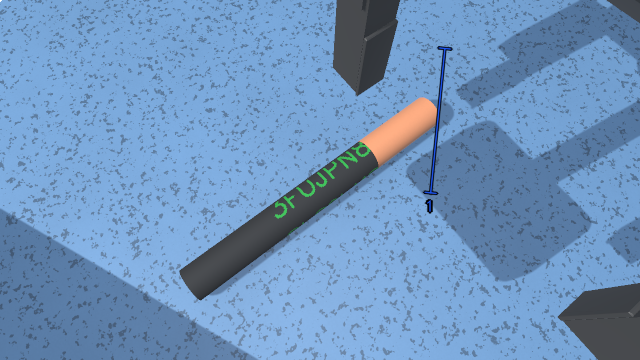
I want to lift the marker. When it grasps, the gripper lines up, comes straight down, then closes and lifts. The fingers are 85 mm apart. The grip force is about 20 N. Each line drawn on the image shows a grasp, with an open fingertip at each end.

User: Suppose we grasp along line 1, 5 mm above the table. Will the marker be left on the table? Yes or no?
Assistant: Yes
